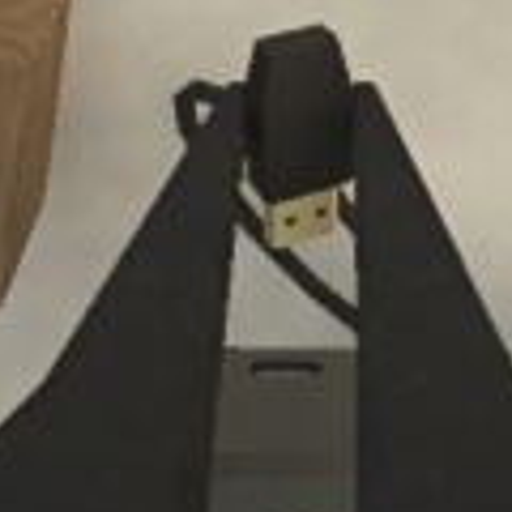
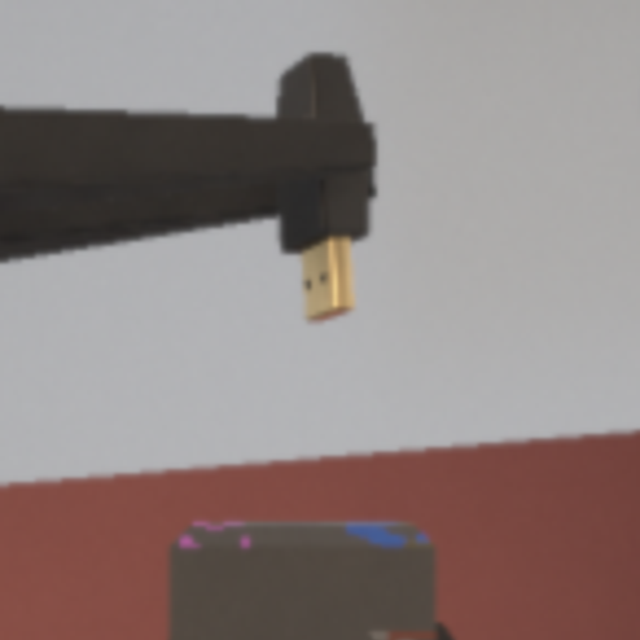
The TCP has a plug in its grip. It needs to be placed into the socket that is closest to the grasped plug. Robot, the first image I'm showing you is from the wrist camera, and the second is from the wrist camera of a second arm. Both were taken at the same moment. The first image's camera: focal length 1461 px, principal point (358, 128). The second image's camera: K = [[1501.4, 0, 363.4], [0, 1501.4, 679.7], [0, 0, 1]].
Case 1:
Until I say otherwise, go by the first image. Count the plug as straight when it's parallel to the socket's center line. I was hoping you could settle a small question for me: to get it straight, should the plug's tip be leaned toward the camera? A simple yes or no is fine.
Yes
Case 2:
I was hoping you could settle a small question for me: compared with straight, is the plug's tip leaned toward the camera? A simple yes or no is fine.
No
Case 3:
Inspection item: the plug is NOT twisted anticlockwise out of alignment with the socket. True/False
False
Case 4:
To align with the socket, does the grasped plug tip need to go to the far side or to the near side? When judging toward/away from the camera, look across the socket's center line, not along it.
far side
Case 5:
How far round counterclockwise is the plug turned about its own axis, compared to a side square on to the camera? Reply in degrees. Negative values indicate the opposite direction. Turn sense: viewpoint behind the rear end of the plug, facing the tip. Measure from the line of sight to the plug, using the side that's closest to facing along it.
25
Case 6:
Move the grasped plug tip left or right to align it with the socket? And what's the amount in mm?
1.8 mm left
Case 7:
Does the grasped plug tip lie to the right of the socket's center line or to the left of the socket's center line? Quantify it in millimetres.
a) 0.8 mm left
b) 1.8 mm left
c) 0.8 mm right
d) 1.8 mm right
d
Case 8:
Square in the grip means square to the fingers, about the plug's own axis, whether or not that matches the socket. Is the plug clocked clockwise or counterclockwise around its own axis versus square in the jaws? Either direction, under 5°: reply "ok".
counterclockwise
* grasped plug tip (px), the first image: (301, 235)
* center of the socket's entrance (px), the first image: (285, 368)
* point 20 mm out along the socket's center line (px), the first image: (285, 223)
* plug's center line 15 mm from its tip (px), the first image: (298, 118)
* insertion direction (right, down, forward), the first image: [-0.02, 0.88, 0.47]
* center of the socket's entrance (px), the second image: (365, 523)
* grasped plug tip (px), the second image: (329, 316)
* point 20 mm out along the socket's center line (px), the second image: (365, 325)
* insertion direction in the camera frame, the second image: [0.00, 0.99, 0.11]
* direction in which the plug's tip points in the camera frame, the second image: [0.07, 0.99, 0.09]
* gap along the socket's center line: 20.7 mm
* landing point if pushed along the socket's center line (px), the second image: (330, 523)
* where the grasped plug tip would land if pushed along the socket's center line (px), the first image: (301, 387)
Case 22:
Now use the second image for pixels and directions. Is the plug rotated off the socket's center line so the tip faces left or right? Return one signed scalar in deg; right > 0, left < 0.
4
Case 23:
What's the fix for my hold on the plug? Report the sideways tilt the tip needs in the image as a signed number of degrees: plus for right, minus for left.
-4°
